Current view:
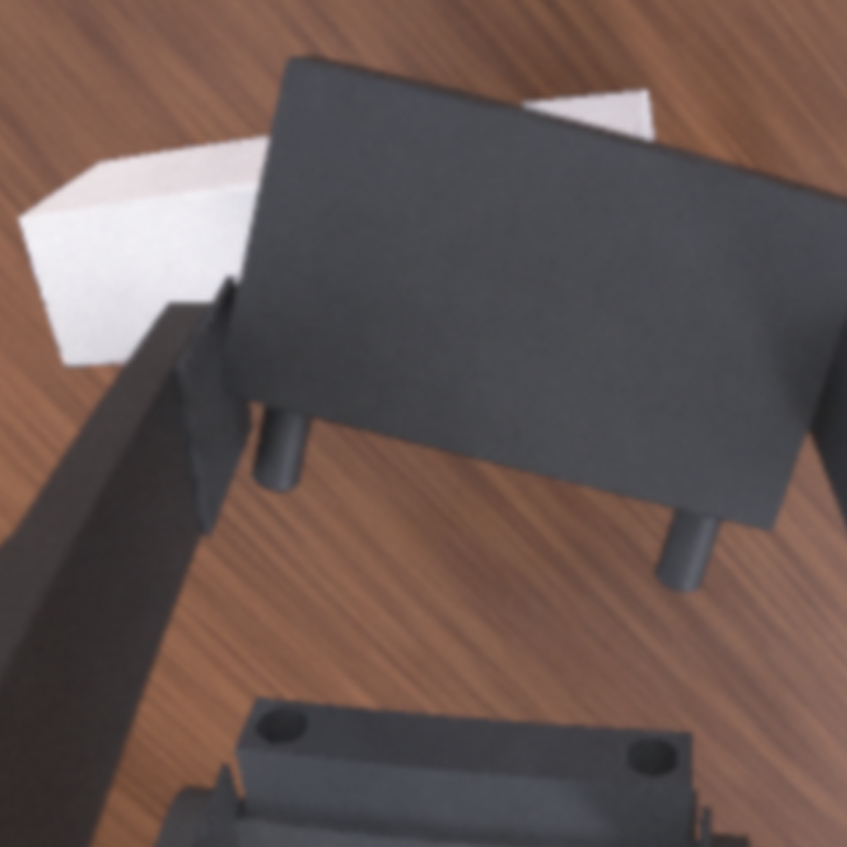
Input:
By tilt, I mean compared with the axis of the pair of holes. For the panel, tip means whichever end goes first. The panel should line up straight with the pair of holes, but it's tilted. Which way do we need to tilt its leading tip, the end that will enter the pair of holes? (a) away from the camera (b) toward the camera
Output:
a
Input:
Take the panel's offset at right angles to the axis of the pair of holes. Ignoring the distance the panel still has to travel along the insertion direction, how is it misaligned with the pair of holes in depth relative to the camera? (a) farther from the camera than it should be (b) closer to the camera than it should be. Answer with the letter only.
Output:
a
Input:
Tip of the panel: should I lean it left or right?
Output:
Right.
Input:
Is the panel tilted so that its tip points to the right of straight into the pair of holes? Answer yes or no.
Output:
no
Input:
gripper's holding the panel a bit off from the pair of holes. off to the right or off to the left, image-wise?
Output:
to the right
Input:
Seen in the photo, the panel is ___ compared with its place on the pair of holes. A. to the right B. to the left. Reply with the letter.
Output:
A
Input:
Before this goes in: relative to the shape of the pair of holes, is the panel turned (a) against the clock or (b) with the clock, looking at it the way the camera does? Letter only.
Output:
a
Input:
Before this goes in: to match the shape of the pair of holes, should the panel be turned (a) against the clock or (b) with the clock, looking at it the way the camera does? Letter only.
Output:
b
